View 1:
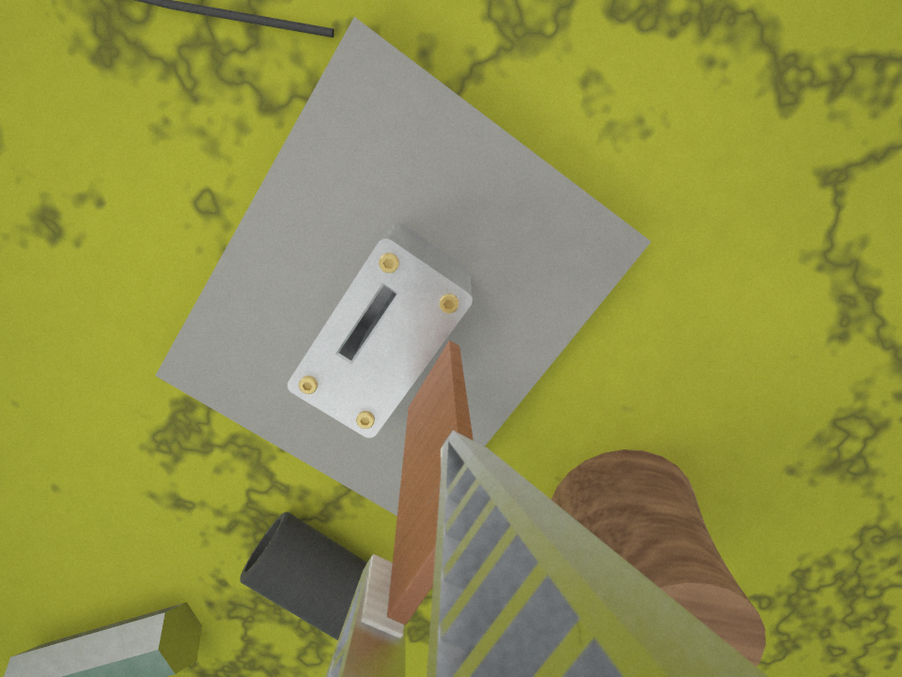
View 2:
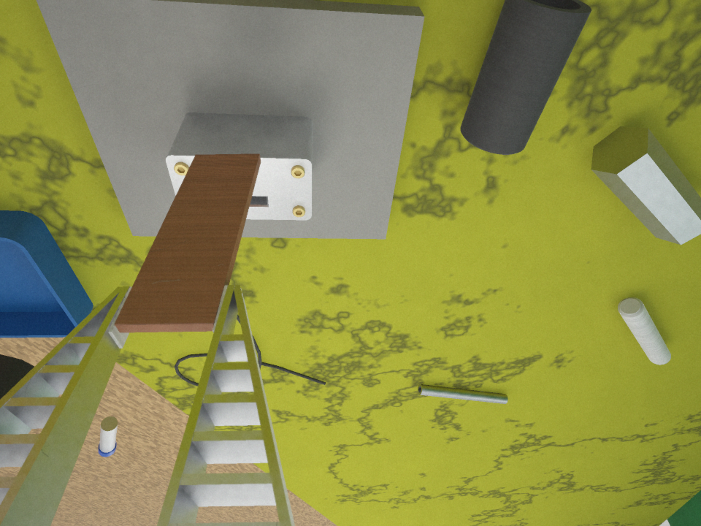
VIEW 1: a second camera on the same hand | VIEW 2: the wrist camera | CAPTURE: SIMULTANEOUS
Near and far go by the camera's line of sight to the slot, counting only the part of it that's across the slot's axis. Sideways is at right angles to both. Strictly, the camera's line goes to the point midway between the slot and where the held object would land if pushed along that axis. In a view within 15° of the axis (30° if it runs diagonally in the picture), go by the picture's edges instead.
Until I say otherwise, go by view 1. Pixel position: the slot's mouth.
(366, 324)
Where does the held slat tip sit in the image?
(433, 376)
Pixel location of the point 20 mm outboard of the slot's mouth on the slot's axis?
(354, 348)
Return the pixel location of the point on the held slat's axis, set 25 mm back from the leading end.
(433, 414)
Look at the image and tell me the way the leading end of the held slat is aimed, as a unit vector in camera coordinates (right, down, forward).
[-0.03, -0.30, 0.95]
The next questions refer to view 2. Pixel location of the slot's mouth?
(236, 201)
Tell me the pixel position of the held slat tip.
(228, 157)
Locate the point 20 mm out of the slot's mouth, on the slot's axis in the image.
(230, 233)
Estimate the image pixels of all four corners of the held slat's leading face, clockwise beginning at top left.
(195, 154), (259, 153), (261, 161), (197, 162)
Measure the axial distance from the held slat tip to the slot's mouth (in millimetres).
4.8
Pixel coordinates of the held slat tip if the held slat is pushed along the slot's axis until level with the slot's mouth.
(230, 150)
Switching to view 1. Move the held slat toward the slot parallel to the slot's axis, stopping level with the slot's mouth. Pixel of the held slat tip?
(434, 370)
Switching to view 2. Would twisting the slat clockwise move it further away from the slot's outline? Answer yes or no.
No
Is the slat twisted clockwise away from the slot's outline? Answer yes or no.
No
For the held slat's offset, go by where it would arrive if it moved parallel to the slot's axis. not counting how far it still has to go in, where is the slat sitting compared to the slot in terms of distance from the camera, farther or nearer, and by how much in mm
nearer, 22.9 mm
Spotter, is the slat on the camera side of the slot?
Yes
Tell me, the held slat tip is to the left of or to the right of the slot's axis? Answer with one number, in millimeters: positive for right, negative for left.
-6.7
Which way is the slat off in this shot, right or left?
It's off to the left.
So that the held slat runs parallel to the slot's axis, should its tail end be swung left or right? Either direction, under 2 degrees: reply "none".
right
